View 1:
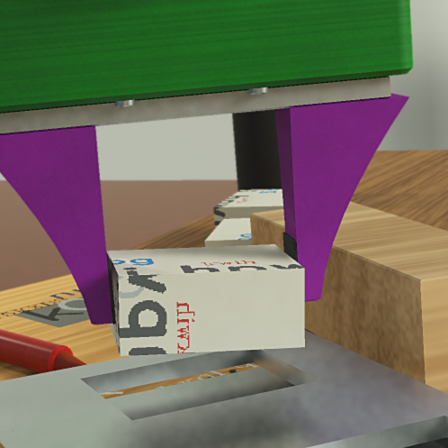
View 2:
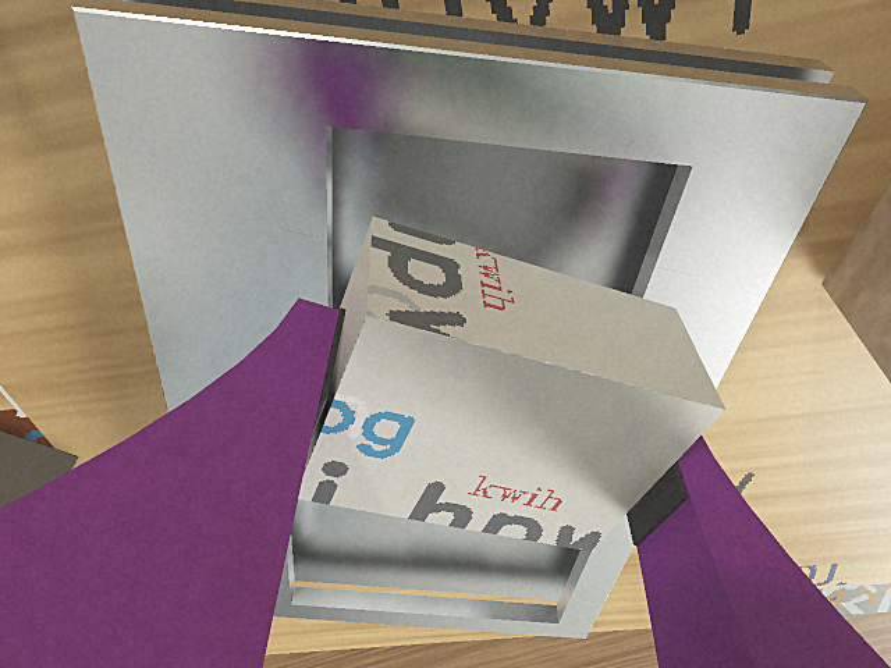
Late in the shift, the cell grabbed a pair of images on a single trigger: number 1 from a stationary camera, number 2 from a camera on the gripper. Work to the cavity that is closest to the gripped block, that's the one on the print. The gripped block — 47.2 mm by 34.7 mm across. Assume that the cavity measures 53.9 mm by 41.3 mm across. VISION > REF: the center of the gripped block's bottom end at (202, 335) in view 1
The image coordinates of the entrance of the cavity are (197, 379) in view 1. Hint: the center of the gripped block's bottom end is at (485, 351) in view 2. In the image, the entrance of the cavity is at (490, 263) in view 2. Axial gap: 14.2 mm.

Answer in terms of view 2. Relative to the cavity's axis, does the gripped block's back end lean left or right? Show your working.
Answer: Leading end at (485, 351)
20 mm back along its center line: (499, 452)
If it were straight, that would be at (489, 451)
The difference has a component of 9.8 px right
At about 7.53 px/mm, that's 9.8 / 7.53 = 1.3 mm
Its back end leans asin(1.3 / 20) = 4° that way, so its leading end points left
Final answer: Right
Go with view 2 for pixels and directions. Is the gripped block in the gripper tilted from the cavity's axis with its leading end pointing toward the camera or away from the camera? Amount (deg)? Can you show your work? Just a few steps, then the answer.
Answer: Leading end at (485, 351)
20 mm back along its center line: (499, 452)
If it were straight, that would be at (489, 451)
The difference has a component of 1.6 px away from the camera
At about 4.87 px/mm, that's 1.6 / 4.87 = 0.3 mm
Its back end leans asin(0.3 / 20) = 1° that way, so its leading end points toward the camera
Final answer: Toward, 1°
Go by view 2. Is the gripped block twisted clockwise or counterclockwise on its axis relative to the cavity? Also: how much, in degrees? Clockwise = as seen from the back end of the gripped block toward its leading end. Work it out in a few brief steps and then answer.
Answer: Across its leading end, its midline runs from (337, 313) to (616, 385)
Matched to the cavity, that would run from (332, 344) to (631, 358)
So it's rolled about 15° clockwise
Final answer: Clockwise, 15°
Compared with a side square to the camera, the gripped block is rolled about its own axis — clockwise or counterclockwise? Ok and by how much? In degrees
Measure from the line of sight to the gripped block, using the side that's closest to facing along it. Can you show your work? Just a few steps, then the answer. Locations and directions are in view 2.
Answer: Across its leading end, its midline runs from (337, 313) to (616, 385)
Square to the camera, that would run from (336, 371) to (637, 330)
So it's rolled about 29° clockwise
Final answer: Clockwise, 29°
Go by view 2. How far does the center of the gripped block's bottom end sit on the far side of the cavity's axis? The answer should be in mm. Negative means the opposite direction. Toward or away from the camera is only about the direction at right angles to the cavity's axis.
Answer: 6.7
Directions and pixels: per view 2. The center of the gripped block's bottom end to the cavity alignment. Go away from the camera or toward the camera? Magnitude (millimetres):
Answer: Toward, 6.7 mm
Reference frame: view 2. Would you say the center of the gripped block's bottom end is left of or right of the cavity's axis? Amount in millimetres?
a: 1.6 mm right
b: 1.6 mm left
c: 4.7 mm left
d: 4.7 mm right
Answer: b
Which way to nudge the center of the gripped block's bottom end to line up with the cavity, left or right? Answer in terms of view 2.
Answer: Right
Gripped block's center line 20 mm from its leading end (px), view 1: (201, 261)
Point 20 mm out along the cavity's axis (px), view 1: (191, 308)
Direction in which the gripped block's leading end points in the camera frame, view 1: [0.02, 0.99, 0.13]
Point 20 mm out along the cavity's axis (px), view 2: (495, 343)
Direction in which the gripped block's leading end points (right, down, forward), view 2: [-0.05, -0.66, 0.75]
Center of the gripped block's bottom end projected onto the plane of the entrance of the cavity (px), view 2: (483, 296)
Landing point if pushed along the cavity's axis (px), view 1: (206, 386)
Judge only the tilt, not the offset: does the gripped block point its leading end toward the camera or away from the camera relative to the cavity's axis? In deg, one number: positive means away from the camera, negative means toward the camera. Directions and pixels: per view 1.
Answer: -1
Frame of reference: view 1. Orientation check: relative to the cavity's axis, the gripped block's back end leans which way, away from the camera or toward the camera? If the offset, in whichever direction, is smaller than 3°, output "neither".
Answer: neither
